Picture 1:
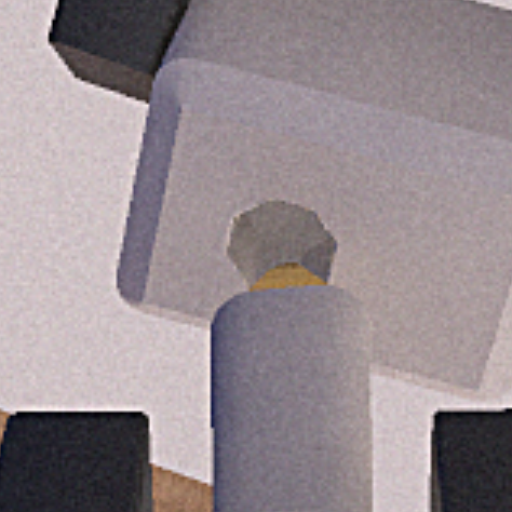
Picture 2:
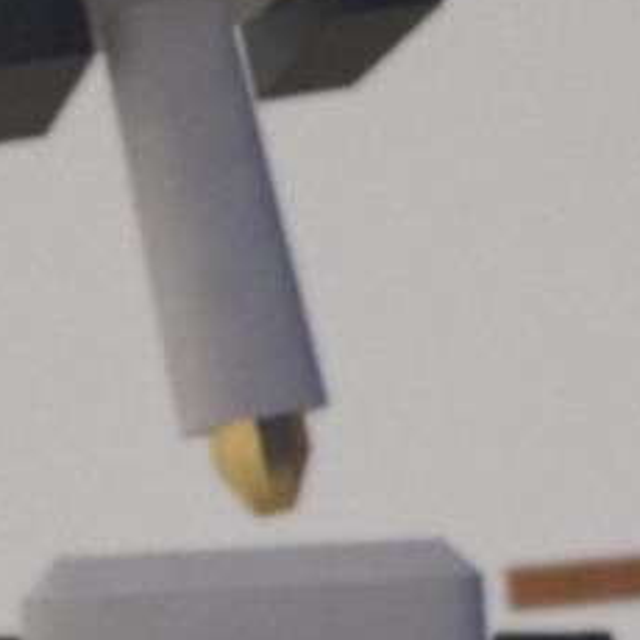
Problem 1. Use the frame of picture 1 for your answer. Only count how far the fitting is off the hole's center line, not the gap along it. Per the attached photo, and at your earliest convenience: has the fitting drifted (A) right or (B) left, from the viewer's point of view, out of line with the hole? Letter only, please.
A

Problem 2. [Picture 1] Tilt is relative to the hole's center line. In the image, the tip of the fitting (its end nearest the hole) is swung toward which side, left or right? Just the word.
left

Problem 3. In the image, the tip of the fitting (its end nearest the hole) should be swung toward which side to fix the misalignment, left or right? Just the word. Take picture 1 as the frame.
right

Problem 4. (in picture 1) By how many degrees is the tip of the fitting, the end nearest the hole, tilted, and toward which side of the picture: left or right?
10° to the left
